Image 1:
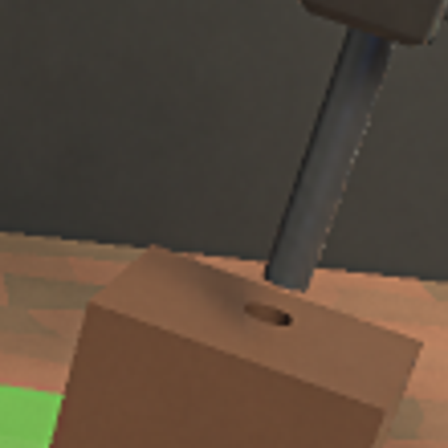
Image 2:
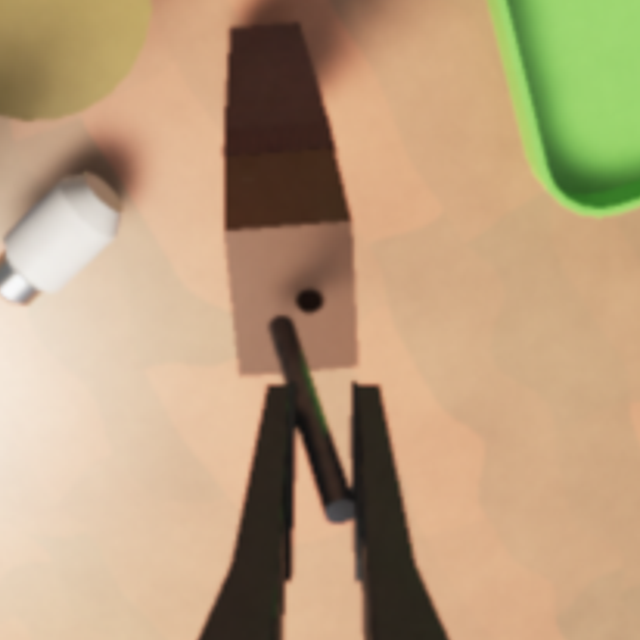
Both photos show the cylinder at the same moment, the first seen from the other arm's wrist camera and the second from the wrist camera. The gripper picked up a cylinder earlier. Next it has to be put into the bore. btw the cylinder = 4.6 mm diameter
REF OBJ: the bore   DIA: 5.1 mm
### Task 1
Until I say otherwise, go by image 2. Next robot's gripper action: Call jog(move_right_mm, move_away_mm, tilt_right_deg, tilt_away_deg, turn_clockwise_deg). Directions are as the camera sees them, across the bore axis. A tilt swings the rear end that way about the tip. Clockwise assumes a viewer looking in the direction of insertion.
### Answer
jog(5.4, -1.1, -7, -1, 0)
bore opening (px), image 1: (268, 314)
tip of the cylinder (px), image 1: (284, 283)
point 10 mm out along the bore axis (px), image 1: (299, 219)
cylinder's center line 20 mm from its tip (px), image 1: (358, 74)
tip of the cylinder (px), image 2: (281, 326)
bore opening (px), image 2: (309, 301)
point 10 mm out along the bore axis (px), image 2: (314, 332)
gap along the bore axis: 0.53 cm
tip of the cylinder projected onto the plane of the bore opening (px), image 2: (279, 309)
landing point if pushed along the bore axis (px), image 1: (268, 334)

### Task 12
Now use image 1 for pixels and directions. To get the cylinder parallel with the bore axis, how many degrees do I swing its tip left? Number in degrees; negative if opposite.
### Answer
-1
